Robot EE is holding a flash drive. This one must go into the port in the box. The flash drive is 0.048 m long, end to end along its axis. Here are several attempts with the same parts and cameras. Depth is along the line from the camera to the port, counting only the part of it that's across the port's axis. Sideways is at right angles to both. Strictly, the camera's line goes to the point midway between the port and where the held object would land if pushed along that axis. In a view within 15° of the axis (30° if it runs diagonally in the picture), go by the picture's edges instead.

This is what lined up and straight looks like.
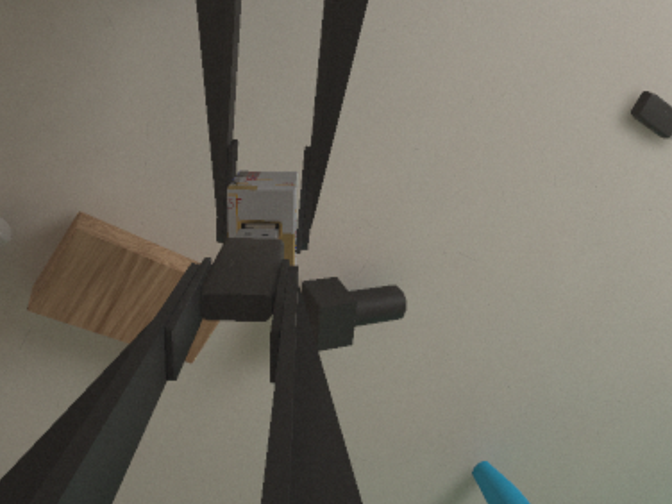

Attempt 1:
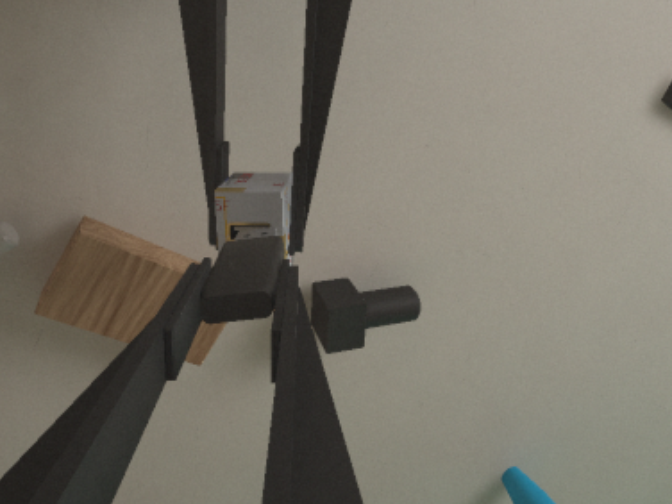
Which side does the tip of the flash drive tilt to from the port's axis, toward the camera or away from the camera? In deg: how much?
away, 2.1°
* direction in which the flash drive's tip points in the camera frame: [0.02, -0.19, 0.98]

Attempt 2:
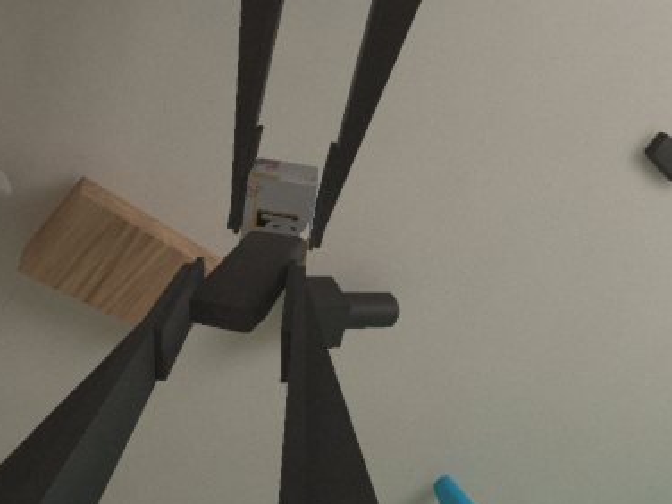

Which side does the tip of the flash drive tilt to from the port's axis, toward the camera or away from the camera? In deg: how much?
toward, 9.3°

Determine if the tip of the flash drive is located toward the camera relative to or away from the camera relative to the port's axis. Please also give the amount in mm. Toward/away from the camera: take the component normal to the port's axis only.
0.0 mm
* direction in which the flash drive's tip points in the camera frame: [0.30, -0.30, 0.91]

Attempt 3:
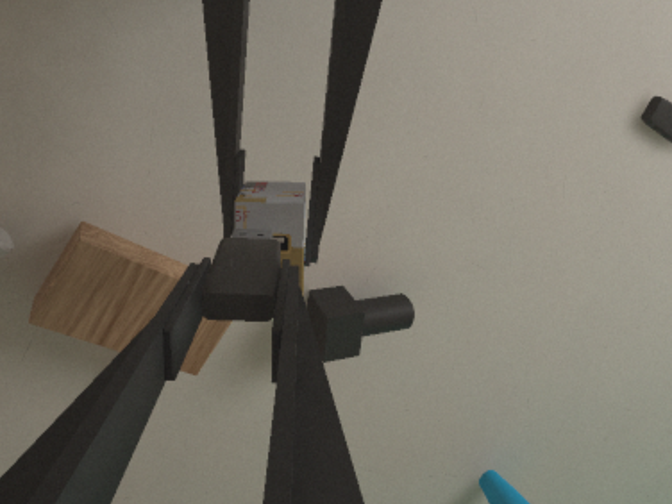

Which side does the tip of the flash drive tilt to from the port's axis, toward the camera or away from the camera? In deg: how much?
away, 0.9°

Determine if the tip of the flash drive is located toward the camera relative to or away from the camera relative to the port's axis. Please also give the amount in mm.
toward, 1.1 mm
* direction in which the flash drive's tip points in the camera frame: [-0.03, -0.18, 0.98]

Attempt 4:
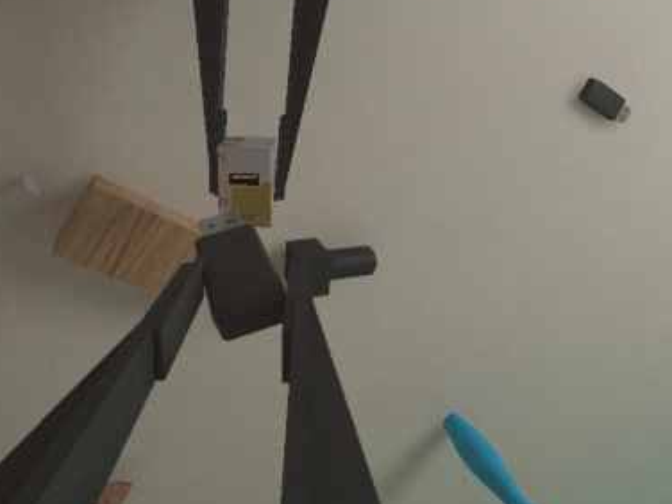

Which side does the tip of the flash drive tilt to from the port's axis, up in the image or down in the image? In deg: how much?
up, 10.6°

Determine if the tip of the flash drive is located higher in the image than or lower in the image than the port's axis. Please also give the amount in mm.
lower, 1.9 mm
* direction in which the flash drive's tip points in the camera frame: [-0.31, -0.35, 0.88]
